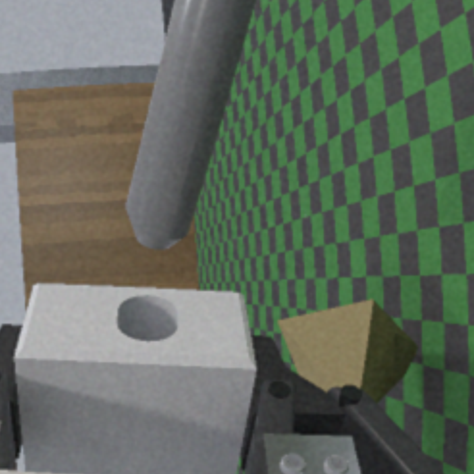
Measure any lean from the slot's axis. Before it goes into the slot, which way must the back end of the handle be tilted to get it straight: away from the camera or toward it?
The back end must be tilted 1.6° away from the camera.
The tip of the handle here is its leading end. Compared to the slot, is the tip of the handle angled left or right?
Left.
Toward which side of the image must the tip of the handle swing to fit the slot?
Right
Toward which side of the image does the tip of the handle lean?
Left
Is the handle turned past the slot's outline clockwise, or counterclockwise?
counterclockwise
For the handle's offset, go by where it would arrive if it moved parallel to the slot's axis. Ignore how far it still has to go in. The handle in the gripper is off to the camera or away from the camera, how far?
To the camera, 5 mm.
